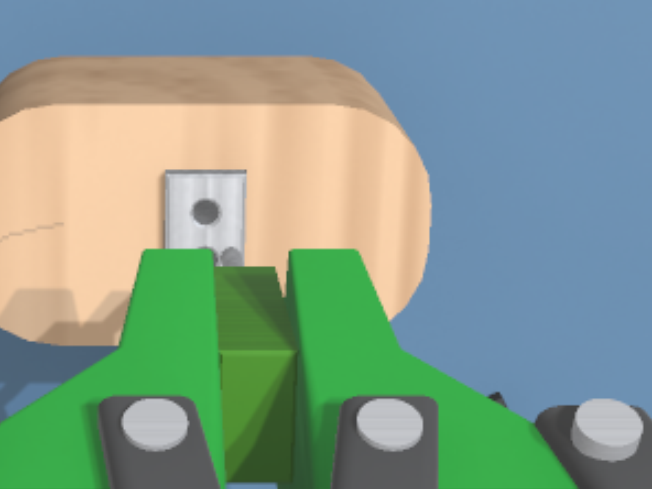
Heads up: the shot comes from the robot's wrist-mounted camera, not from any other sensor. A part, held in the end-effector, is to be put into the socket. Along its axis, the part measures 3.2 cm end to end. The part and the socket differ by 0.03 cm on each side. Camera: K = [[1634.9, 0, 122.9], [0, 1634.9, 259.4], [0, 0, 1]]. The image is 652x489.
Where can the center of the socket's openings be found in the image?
(205, 237)
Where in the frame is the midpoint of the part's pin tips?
(230, 282)
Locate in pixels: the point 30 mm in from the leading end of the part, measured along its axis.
(254, 409)
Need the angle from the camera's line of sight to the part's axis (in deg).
20°
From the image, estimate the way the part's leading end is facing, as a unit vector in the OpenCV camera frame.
[0.00, -0.32, 0.95]
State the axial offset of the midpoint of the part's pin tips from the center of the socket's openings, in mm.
10.5 mm
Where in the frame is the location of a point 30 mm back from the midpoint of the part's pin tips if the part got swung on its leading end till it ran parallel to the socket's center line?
(254, 409)
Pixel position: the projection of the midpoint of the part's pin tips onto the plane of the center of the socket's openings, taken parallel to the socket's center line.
(224, 247)
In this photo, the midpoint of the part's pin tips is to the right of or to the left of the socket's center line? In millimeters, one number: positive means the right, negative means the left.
+1.7
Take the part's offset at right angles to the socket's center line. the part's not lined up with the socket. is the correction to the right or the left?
to the left
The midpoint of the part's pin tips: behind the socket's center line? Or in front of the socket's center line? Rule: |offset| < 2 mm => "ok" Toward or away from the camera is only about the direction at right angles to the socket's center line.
ok
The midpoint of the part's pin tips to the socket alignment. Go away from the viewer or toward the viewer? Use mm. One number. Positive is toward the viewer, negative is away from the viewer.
+1.4
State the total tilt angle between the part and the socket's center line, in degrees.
0°
